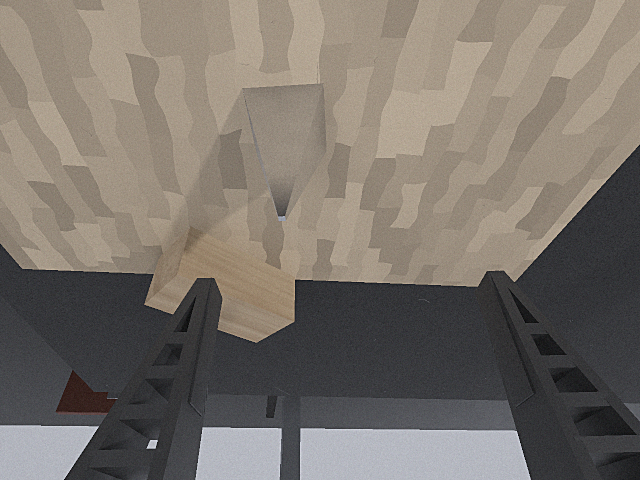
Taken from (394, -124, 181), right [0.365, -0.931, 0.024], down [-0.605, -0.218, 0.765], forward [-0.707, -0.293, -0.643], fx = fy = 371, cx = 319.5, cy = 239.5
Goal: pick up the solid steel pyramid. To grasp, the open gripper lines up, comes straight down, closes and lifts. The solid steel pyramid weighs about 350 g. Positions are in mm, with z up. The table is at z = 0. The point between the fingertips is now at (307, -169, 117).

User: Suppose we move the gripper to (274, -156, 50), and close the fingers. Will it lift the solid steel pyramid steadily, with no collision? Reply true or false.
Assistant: true

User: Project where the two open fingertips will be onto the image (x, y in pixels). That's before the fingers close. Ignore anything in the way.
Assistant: (199, 198) and (369, 194)

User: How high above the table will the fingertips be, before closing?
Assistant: 50 mm
